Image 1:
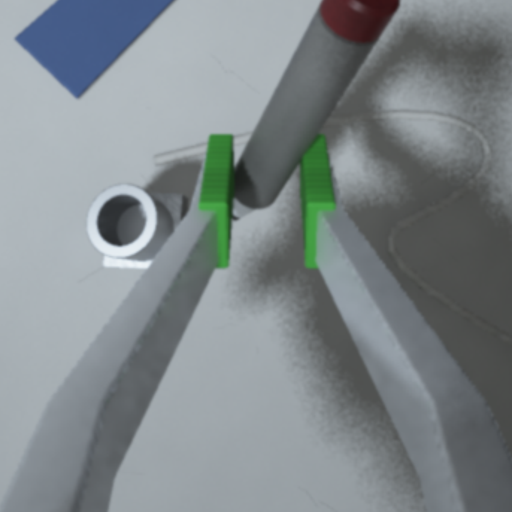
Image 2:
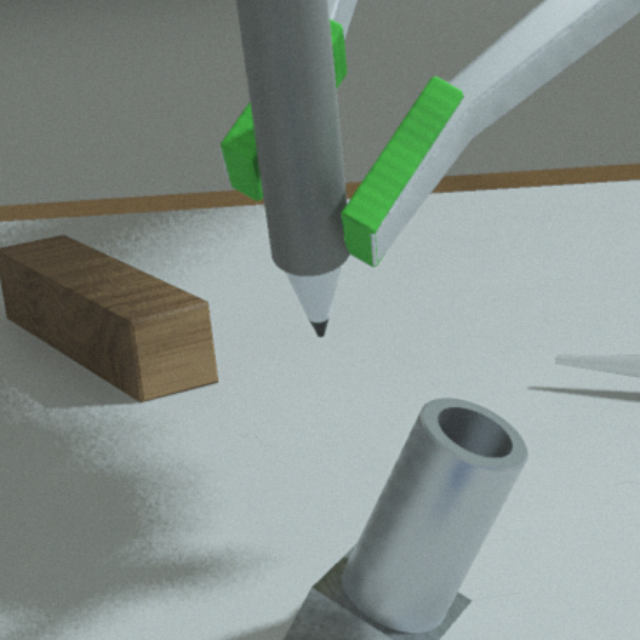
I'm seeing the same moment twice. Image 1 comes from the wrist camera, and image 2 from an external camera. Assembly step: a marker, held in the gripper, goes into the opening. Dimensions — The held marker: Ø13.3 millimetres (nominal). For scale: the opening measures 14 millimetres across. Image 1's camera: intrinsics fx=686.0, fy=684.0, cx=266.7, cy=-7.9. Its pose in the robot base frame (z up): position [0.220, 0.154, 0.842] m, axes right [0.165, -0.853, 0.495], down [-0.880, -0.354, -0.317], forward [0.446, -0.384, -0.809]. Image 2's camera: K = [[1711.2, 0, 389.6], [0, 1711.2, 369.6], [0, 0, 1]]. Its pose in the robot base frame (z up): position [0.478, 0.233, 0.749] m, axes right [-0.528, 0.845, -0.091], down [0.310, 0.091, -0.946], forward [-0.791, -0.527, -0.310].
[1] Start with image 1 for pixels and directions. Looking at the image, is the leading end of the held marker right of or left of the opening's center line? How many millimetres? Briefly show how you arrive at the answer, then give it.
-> Leading end at x=234, y=218, opening at x=121, y=220
Gap along the axis ≈ 1.5 mm
Pushed straight in, it lands at x=234, y=219
Its miss has a component of 113.2 px right
Scale that way ≈ 3.59 px/mm
Offset = 113.2 / 3.59 = 31.5 mm
Answer: right, 31.5 mm

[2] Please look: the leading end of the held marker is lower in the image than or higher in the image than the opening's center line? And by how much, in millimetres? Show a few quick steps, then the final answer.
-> Leading end at x=234, y=218, opening at x=121, y=220
Gap along the axis ≈ 1.5 mm
Pushed straight in, it lands at x=234, y=219
Its miss has a component of 1.0 px up in the image
Scale that way ≈ 3.76 px/mm
Offset = 1.0 / 3.76 = 0.3 mm
Answer: higher, 0.3 mm

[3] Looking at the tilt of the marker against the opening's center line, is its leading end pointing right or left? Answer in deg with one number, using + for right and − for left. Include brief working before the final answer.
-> Leading end at x=234, y=218
50 mm back along its center line: x=292, y=118
If it were straight, that would be at x=224, y=199
The difference has a component of 67.3 px right
At about 4.57 px/mm, that's 67.3 / 4.57 = 14.7 mm
Its back end leans asin(14.7 / 50) = 17° that way, so its leading end points left
Answer: -17

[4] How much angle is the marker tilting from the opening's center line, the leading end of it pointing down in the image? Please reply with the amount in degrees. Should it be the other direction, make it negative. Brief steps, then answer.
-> Leading end at x=234, y=218
50 mm back along its center line: x=292, y=118
If it were straight, that would be at x=224, y=199
The difference has a component of 84.8 px up in the image
At about 4.63 px/mm, that's 84.8 / 4.63 = 18.3 mm
Its back end leans asin(18.3 / 50) = 21° that way, so its leading end points down in the image
Answer: 21
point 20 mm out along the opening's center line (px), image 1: x=106, y=213
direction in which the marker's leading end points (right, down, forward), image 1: [-0.30, 0.68, 0.67]
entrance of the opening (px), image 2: x=475, y=432
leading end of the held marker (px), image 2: x=321, y=335
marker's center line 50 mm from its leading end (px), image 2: x=292, y=93
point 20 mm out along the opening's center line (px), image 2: x=523, y=337
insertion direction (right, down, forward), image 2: [-0.37, 0.80, 0.47]
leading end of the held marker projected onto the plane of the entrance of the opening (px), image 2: x=318, y=341

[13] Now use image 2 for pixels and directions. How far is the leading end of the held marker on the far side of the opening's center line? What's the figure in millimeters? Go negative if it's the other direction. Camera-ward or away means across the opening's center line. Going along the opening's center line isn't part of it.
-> 5.4

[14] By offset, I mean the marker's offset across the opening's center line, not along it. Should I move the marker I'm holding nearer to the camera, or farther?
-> I should move it nearer.
